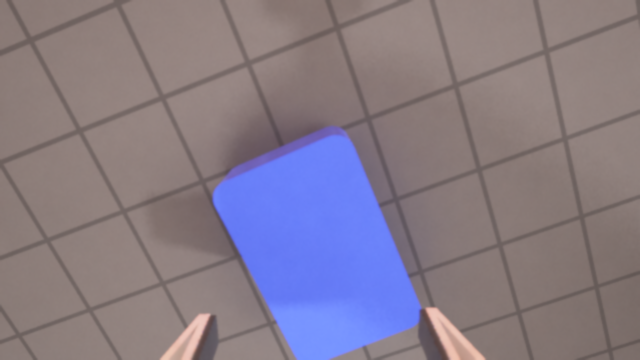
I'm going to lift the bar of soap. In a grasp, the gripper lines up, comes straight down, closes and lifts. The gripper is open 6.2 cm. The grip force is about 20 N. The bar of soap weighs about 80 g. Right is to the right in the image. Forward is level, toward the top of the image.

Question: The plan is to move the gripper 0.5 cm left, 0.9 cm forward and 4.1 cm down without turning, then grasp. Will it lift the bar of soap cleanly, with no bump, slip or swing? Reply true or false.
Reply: false

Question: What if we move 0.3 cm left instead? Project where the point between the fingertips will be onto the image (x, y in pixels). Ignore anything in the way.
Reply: (308, 325)

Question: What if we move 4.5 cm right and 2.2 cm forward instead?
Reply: (470, 260)
